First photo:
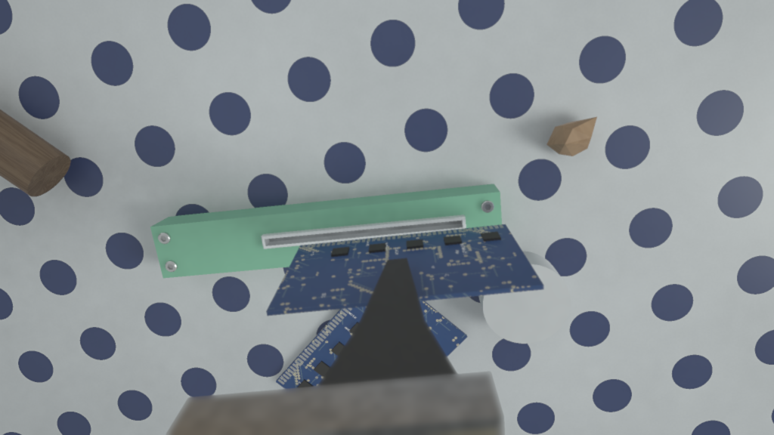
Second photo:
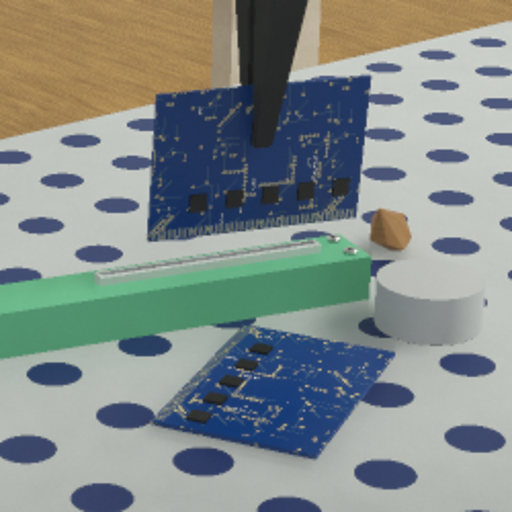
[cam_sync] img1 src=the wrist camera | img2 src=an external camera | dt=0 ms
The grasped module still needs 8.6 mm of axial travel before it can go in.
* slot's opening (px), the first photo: (362, 233)
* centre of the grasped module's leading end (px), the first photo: (401, 236)
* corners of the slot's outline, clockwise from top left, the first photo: (265, 239), (461, 220), (461, 227), (266, 246)
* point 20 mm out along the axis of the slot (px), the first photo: (356, 249)
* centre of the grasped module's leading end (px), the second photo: (253, 229)
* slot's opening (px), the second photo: (209, 257)
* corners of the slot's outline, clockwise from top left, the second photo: (99, 272), (311, 240), (315, 243), (103, 275)
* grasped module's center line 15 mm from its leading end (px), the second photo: (256, 190)
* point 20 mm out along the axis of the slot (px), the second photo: (210, 205)
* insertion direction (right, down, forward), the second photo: [0.01, 0.93, 0.36]
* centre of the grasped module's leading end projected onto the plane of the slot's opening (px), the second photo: (252, 251)
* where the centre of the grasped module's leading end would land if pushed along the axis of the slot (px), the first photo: (402, 230)

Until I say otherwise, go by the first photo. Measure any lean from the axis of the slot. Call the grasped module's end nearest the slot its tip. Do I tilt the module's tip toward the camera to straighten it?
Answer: No.

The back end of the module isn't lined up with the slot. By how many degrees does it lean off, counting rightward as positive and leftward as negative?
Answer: +3°

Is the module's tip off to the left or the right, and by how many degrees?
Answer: The left, 3°

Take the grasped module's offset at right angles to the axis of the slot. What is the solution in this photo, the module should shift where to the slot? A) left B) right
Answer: A

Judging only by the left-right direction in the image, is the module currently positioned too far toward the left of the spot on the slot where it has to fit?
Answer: No

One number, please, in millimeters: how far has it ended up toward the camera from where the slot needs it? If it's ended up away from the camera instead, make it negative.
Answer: +5.2 mm

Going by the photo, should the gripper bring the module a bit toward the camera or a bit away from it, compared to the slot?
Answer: A bit away from the camera, 5.2 mm.
